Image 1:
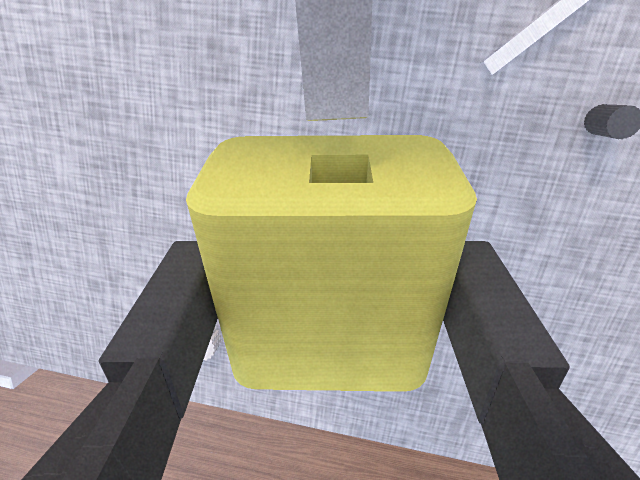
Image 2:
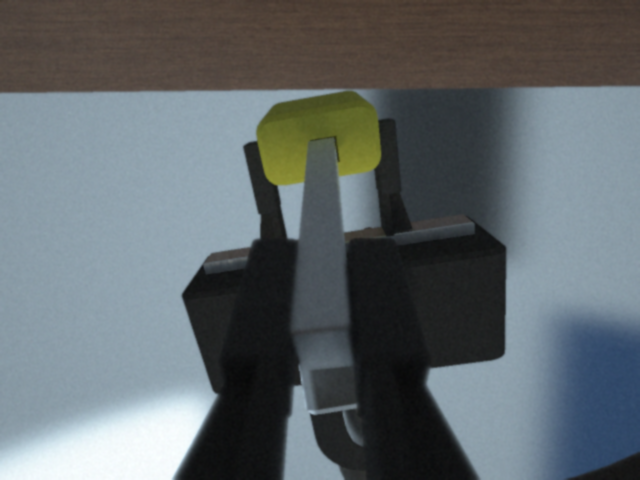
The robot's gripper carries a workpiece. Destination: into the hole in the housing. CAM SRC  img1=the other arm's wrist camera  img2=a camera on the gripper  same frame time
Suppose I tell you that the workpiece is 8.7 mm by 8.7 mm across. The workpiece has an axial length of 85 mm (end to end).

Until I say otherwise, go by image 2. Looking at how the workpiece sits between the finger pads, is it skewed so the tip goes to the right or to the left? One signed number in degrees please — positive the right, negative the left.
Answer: 0
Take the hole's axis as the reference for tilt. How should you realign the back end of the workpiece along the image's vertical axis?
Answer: Tilt it up
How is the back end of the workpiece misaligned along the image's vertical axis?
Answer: Tilted down
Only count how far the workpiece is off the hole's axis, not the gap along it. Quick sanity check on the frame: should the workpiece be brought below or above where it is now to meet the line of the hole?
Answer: Below
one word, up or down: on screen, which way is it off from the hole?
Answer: up
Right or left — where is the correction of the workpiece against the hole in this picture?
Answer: Right
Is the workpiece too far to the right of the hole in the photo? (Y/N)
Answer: N
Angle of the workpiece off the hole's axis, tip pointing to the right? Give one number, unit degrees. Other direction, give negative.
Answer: 1
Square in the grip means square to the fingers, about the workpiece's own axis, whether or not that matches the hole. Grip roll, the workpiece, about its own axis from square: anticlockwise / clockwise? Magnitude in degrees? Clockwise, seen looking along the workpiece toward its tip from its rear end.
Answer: anticlockwise, 9°
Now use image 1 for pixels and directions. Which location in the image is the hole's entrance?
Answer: (340, 167)
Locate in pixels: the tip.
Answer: (336, 106)
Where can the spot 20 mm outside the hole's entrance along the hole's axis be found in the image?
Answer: (343, 23)
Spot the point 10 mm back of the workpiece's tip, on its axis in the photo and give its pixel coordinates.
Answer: (334, 32)
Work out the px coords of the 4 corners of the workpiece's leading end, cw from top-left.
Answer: (308, 95), (364, 92), (368, 119), (306, 122)
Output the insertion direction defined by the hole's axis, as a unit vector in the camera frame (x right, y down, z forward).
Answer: [0.02, 0.79, 0.62]
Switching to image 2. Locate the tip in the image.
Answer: (323, 151)
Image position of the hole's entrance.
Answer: (325, 151)
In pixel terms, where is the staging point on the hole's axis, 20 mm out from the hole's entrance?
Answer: (327, 165)
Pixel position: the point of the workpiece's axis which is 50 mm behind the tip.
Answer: (323, 228)
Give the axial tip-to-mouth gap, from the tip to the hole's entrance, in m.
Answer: 0.0089 m
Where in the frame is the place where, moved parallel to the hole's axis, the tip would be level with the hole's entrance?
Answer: (322, 146)
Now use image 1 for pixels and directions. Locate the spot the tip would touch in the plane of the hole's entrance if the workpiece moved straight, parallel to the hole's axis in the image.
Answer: (335, 162)
